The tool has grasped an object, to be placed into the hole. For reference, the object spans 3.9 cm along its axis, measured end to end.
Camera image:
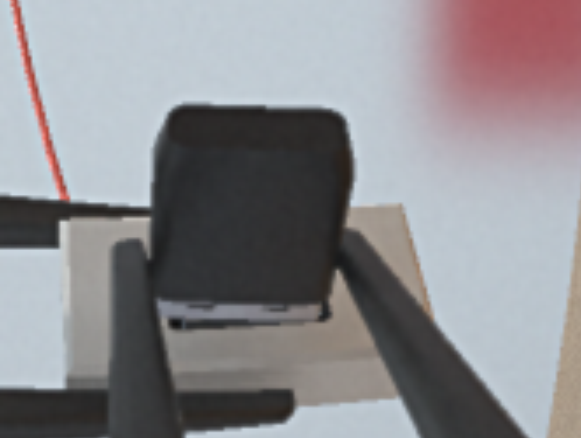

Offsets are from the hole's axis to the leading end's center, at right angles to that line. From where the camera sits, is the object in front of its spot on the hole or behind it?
in front
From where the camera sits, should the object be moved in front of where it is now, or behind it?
behind
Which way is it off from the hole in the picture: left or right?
Left
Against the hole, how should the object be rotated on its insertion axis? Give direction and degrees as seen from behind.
Anticlockwise 6.3°
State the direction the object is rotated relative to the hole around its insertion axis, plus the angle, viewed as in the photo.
clockwise, 6.3°
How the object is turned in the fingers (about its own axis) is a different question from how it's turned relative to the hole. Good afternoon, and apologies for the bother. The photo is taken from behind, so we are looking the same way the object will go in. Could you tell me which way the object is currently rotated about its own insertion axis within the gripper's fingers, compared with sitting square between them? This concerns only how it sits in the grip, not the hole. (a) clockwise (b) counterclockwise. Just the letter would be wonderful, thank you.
a
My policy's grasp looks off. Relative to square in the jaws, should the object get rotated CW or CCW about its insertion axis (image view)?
CCW
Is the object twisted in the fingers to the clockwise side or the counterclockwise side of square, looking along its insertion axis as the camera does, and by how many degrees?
the clockwise side, 6.3 degrees
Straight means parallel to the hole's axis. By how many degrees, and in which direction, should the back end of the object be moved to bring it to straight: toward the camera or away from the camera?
5.6°, toward the camera
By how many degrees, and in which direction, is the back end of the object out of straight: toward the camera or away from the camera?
5.6°, away from the camera
